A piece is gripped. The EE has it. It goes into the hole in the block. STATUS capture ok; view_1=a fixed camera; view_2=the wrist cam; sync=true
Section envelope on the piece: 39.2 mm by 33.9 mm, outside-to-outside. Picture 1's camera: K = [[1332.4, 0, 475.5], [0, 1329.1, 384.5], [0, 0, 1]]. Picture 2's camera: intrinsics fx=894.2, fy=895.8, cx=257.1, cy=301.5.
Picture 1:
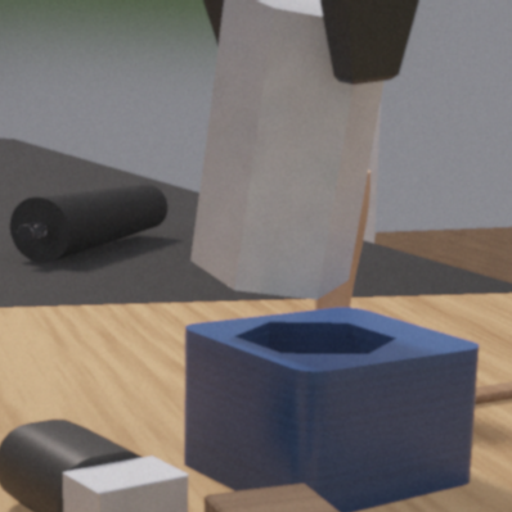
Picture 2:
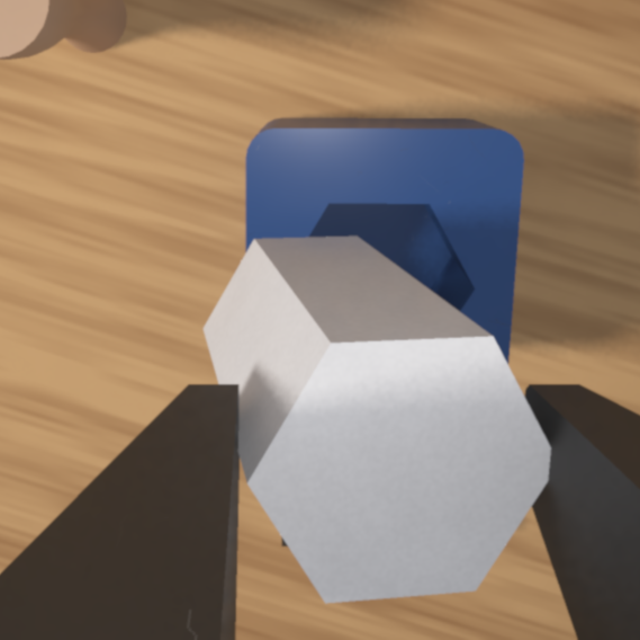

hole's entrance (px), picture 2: (376, 287)
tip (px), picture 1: (270, 270)
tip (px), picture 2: (304, 324)
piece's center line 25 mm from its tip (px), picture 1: (285, 173)
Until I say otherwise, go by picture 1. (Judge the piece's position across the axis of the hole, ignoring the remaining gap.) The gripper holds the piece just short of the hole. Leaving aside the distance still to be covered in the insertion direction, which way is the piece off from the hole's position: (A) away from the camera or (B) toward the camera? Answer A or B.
A
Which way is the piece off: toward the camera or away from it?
Away from the camera, 9 mm.
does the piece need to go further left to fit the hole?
no
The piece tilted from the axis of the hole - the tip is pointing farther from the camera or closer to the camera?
farther
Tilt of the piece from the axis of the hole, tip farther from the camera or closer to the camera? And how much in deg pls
9 degrees farther
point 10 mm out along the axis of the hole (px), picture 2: (379, 300)
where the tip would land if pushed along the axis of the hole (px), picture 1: (269, 327)
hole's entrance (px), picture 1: (316, 337)
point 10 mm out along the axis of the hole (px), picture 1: (318, 297)
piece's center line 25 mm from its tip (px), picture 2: (333, 366)
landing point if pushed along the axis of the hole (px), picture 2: (305, 305)
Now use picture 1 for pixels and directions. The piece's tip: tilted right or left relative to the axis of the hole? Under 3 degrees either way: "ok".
left
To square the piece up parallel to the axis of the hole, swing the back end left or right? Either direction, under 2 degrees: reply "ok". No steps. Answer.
left
